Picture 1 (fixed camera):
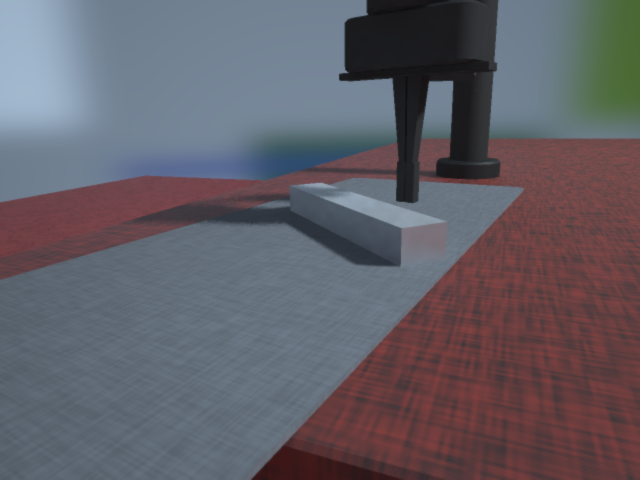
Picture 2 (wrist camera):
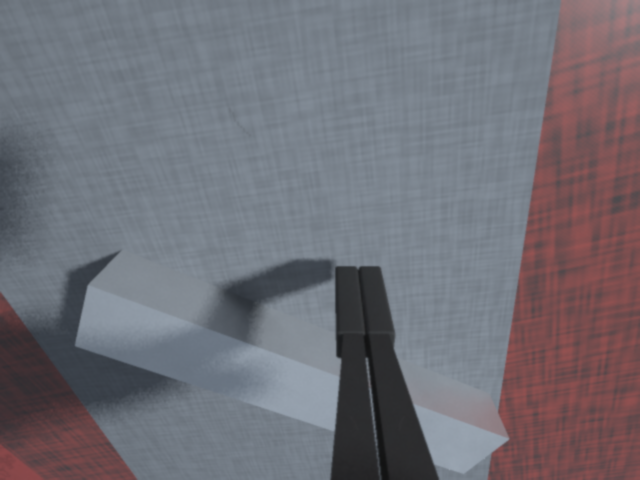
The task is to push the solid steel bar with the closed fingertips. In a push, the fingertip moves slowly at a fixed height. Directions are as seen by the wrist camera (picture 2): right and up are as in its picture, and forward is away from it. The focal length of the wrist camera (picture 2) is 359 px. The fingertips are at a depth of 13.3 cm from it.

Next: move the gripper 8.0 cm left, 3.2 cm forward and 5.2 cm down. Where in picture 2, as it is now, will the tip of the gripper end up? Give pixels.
(176, 382)

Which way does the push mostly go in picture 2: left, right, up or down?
left

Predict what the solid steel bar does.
It slides, and turns counterclockwise by about 25° (seen from above).

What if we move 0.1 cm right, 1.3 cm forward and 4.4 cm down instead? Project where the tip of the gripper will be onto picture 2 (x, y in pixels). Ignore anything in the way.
(357, 382)

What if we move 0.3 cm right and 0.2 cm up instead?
(364, 272)

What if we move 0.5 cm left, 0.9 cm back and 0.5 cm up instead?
(344, 265)

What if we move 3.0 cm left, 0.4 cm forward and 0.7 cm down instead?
(276, 295)

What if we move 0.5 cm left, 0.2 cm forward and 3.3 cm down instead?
(343, 365)
